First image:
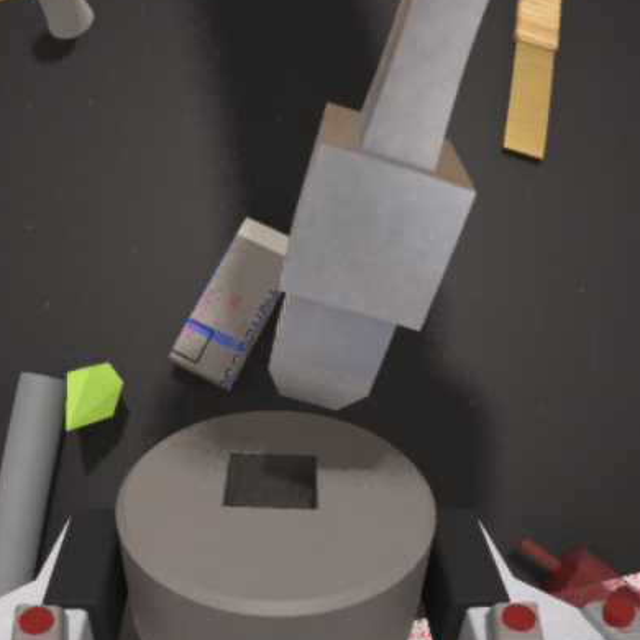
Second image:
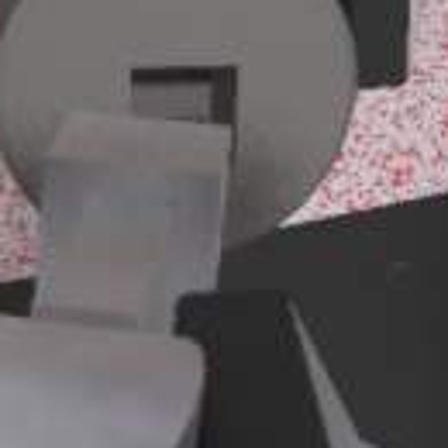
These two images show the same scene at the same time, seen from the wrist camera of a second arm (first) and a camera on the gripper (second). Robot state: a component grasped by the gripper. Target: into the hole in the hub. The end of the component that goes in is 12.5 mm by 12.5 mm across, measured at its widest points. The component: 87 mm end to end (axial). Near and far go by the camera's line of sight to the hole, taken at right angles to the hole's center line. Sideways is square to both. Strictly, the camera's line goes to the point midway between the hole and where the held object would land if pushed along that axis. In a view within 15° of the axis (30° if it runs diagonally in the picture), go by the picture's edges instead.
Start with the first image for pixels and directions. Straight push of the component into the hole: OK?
No. Tilt the component's tail end 14 degrees to the left and 6 degrees further from the camera, pivoting on its leading end. Twist it 3 degrees anticlockwise, as seen from its tail end. Move the component 4.9 mm to the left. Then slide it straight in.
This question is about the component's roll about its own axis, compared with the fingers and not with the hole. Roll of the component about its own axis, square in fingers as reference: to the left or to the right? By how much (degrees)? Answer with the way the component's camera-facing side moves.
left, 4 degrees
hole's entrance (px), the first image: (271, 478)
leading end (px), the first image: (310, 386)
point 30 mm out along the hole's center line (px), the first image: (274, 280)
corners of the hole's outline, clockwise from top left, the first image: (230, 451), (316, 454), (317, 508), (222, 505)
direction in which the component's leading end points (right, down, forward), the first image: [-0.23, 0.74, 0.64]
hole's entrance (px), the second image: (184, 118)
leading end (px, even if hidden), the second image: (161, 169)
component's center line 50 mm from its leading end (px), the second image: (98, 346)
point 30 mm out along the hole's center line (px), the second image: (227, 222)
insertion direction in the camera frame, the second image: [-0.01, -0.37, 0.93]
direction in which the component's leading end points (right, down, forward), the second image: [0.23, -0.26, 0.94]
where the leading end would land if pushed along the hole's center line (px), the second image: (144, 120)
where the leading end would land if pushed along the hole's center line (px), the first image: (305, 479)
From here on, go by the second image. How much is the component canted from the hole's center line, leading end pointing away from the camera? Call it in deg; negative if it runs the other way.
11
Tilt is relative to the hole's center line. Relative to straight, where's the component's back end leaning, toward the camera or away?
It's leaning toward the camera.
